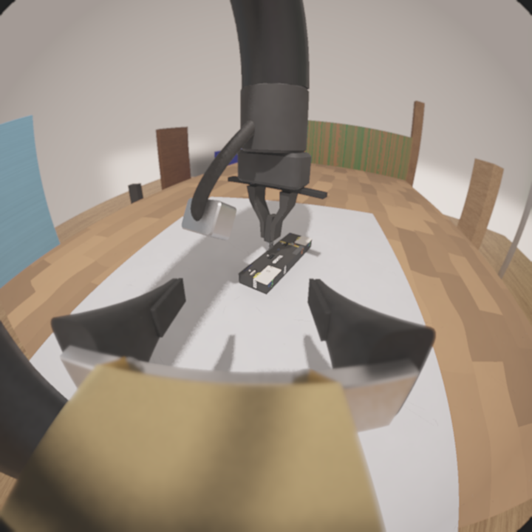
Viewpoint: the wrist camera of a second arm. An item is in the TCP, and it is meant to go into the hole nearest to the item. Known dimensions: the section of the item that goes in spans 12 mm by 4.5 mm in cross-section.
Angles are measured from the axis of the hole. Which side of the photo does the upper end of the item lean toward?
The right.
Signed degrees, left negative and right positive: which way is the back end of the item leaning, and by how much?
+5°
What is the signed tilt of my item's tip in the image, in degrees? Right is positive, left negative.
-5°
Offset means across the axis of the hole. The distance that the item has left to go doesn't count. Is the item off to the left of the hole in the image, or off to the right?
It's off to the left.
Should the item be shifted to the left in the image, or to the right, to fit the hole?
It should be shifted to the right.
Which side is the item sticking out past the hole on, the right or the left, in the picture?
left
